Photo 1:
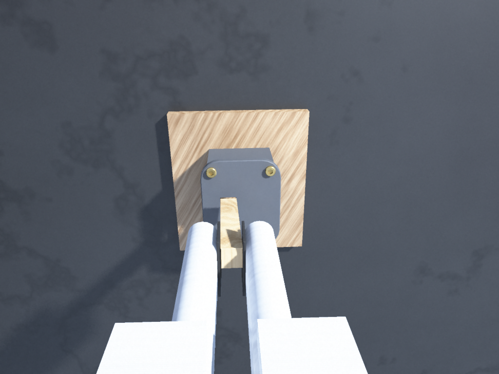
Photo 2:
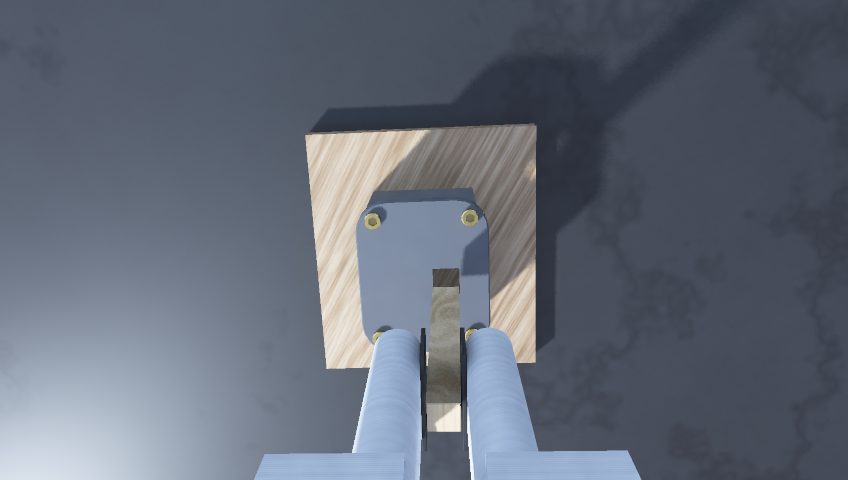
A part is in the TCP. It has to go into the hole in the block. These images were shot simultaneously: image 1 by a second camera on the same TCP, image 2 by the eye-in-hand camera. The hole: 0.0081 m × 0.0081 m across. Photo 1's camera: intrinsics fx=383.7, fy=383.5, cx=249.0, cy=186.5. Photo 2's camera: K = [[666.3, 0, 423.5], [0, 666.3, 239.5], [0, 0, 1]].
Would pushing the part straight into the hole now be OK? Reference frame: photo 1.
Not yet. Swing the part's rear end 7 degrees away from the viewer, pivoting on its leading end. Move the part 2.8 mm away from the viewer. Then push it straight in.
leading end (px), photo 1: (228, 205)
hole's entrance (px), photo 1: (228, 204)
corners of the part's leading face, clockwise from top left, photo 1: (220, 198), (236, 198), (236, 213), (220, 213)
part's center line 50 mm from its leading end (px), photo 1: (231, 252)
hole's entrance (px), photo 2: (446, 281)
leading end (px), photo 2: (445, 298)
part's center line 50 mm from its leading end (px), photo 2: (443, 404)
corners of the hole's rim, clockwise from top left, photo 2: (432, 269), (459, 268), (460, 293), (433, 294)
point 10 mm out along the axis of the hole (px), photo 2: (446, 293)
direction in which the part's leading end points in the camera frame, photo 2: [0.04, -0.40, 0.92]
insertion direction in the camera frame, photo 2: [0.02, -0.28, 0.96]
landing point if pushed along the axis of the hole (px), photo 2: (445, 289)
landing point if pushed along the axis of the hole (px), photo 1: (228, 199)
